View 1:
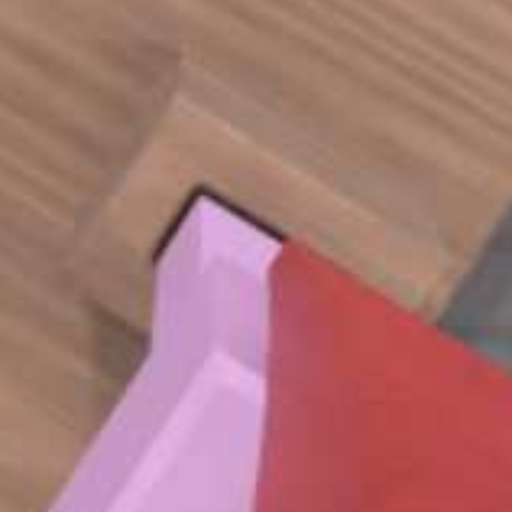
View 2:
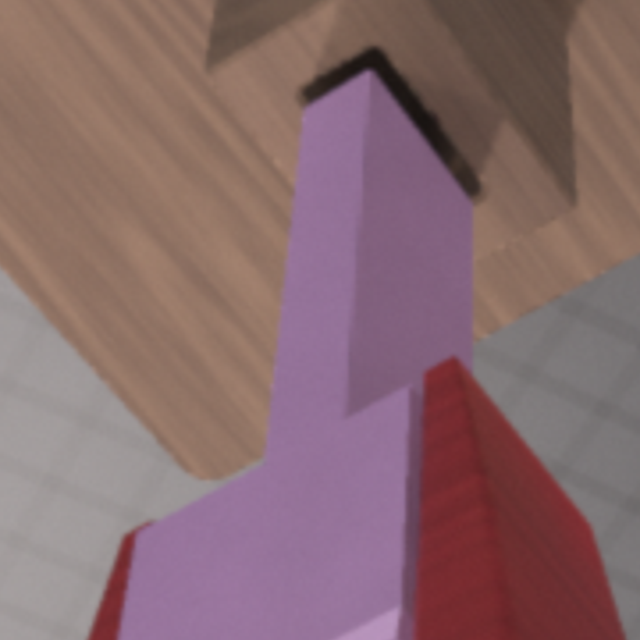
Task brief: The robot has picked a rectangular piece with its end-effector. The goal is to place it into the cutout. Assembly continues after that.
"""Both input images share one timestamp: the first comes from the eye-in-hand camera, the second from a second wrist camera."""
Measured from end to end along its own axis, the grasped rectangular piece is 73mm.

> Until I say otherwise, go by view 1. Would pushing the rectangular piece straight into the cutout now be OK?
Yes. It's lined up and straight, so guide it straight in.

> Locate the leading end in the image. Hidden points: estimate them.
(256, 276)

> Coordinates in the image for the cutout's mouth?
(254, 274)

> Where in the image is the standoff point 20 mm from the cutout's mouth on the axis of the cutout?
(256, 339)

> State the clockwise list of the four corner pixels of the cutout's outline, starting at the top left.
(197, 185), (360, 286), (310, 362), (148, 262)

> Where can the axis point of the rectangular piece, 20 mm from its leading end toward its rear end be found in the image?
(260, 343)

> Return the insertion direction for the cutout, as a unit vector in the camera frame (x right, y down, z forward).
[0.00, -0.20, 0.98]

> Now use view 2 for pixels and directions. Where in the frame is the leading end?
(389, 158)

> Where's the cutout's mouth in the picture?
(393, 143)

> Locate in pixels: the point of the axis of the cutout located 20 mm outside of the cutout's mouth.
(387, 280)

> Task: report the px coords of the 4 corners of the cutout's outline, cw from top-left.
(298, 93), (377, 46), (487, 192), (409, 236)

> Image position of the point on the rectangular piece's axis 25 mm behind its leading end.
(379, 335)

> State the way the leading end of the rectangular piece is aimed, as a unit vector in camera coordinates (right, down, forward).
[0.00, -0.61, 0.80]

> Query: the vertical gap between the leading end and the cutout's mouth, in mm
2.0

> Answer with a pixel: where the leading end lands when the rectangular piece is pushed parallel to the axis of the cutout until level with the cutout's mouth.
(390, 146)

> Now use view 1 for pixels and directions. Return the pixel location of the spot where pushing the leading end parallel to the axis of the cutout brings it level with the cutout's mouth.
(256, 270)
